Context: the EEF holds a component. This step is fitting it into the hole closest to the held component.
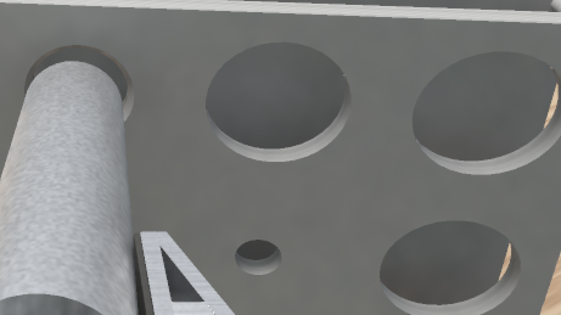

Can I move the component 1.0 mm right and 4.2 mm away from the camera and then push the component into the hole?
Not yet. Tilt the component's rear end 12.5° away from the camera, pivoting on its tip. Then make that move, and guide it straight in.
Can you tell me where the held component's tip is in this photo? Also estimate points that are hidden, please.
(73, 108)
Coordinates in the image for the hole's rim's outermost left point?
(31, 86)
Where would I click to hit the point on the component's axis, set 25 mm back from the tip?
(69, 145)
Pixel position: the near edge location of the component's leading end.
(80, 61)
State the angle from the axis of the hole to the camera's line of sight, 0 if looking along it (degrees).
32.7
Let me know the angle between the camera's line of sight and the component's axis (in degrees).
21.4
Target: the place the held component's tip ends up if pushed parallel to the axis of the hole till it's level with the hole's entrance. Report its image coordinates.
(77, 81)
